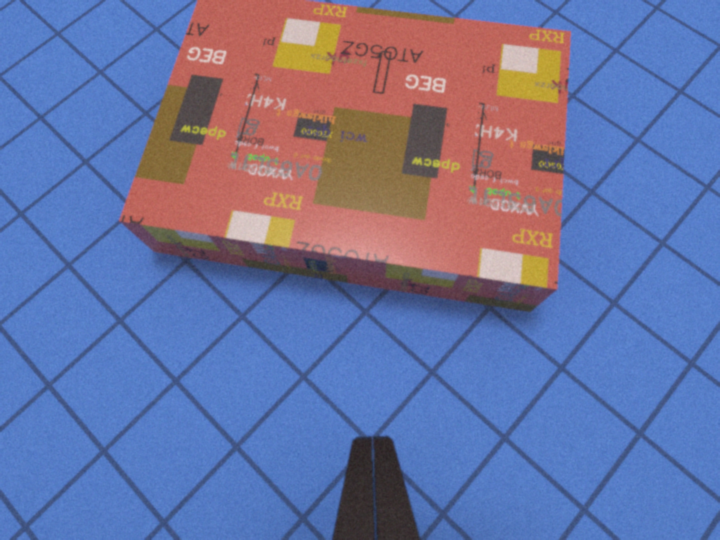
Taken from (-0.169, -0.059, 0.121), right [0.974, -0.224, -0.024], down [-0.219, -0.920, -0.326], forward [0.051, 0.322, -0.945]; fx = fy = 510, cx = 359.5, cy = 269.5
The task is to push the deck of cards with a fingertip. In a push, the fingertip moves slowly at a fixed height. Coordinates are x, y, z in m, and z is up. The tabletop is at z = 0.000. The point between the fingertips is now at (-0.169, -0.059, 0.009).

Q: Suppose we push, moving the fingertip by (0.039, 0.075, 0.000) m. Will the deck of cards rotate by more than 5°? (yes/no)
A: yes
